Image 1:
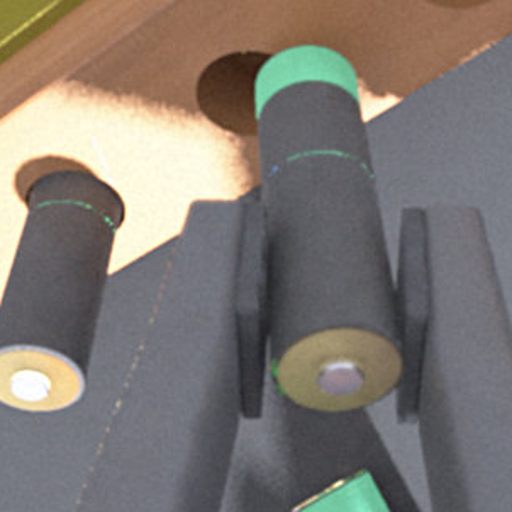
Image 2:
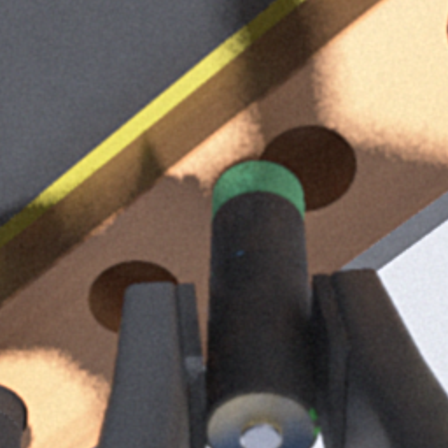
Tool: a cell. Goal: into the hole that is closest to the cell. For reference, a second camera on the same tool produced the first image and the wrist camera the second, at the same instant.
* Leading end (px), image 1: [306, 85]
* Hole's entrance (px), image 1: [250, 94]
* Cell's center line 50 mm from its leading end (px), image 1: [339, 371]
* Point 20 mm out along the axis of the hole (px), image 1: [241, 192]
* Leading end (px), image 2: [257, 197]
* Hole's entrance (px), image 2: [306, 169]
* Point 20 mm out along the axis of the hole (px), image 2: [325, 241]
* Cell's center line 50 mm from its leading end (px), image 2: [261, 432]
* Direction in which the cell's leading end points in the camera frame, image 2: [0.01, -0.57, 0.82]
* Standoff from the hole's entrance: 1.9 mm
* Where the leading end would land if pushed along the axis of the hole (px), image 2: [256, 190]
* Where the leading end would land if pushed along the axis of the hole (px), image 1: [306, 76]
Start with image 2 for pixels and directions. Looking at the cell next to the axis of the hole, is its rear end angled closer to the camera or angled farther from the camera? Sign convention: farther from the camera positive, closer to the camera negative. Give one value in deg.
1
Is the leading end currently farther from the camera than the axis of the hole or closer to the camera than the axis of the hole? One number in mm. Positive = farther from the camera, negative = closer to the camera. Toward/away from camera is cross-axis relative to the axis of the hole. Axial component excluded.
1.9
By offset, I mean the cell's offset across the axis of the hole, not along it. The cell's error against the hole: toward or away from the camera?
Away
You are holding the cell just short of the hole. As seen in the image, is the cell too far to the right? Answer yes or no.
No
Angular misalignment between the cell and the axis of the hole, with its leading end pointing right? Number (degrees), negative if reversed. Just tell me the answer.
5
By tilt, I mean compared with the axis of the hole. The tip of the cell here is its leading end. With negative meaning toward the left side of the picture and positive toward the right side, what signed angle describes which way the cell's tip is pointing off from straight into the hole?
+5°
